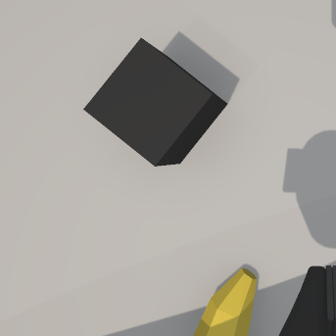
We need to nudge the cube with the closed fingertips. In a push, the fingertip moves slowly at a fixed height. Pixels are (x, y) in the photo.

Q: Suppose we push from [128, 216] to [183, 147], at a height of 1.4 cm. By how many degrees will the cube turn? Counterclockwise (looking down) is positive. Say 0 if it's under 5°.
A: 21
